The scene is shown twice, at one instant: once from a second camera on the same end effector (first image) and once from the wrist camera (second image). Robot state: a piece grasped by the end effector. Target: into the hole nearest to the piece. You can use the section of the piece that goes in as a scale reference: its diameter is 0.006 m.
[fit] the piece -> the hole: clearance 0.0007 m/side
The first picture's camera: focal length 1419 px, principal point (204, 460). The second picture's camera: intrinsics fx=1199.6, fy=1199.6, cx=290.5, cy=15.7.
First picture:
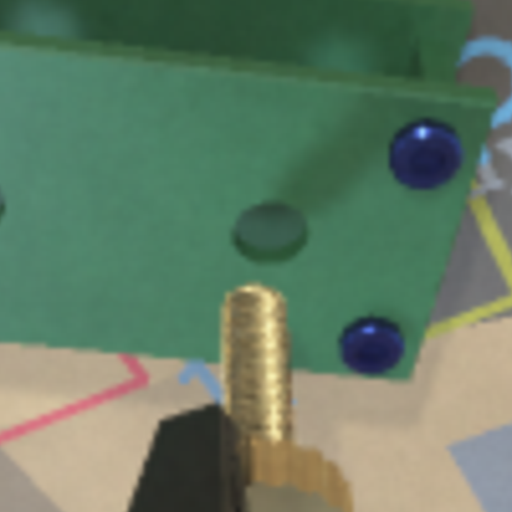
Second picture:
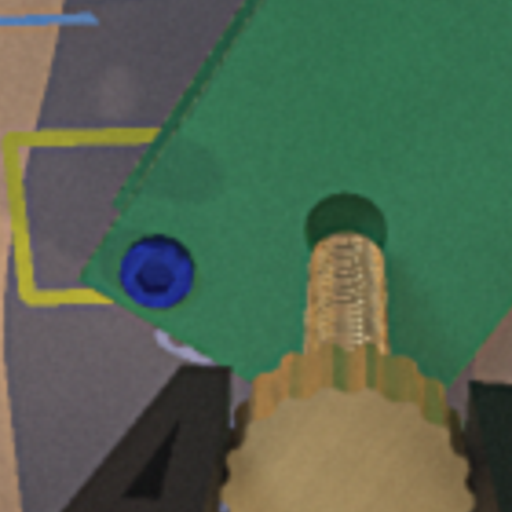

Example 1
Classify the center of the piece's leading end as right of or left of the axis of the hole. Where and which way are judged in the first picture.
Left

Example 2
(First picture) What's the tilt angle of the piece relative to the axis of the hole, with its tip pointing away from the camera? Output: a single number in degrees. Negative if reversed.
0

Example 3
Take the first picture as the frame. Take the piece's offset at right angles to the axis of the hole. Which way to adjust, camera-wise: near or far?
Near.

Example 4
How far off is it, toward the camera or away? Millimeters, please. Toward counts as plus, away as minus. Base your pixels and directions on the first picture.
-0.7 mm
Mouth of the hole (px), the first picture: (270, 234)
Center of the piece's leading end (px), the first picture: (254, 308)
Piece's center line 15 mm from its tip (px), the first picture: (258, 421)
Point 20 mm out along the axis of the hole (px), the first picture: (278, 373)
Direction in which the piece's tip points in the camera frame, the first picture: [0.00, -0.71, 0.70]
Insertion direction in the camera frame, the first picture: [0.00, -0.71, 0.70]
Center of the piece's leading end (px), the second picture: (346, 264)
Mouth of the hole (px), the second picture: (345, 231)
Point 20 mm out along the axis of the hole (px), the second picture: (345, 351)
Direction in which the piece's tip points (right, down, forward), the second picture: [0.04, -0.26, 0.96]
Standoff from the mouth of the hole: 10.2 mm
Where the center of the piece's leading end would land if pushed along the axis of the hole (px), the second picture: (346, 211)
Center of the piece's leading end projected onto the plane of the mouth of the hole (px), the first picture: (251, 240)

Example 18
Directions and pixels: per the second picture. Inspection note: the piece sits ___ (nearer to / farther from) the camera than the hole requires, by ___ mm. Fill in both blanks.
Nearer to, 2.0 mm

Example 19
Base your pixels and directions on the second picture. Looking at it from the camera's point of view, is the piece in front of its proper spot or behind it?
front
